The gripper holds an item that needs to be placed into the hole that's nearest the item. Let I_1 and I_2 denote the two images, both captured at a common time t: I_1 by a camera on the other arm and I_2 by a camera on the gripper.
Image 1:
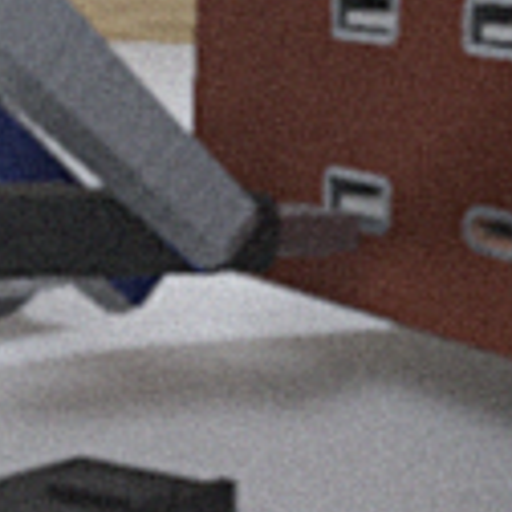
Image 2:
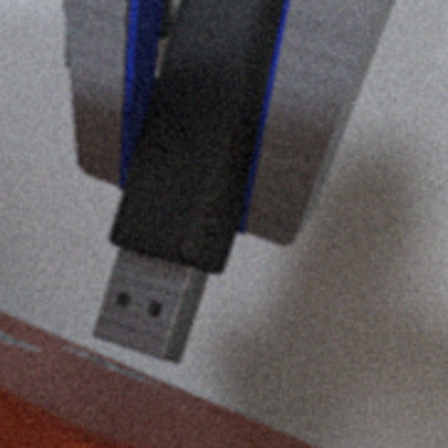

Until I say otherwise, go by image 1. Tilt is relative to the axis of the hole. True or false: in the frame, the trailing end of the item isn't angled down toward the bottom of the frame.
True
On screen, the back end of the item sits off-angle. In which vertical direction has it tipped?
Up
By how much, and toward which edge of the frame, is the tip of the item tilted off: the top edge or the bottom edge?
2° toward the bottom edge
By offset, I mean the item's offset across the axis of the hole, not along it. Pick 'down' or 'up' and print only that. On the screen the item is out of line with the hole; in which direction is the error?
down
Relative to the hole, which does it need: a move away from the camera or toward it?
toward
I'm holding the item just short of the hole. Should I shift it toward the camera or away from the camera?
I should shift it toward the camera.
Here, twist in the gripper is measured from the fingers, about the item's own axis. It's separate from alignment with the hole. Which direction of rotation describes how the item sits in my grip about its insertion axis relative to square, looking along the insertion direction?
Clockwise
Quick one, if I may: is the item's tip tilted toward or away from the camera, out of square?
Away
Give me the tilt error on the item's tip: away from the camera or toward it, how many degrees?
Away from the camera, 3°
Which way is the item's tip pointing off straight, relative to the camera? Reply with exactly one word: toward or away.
away
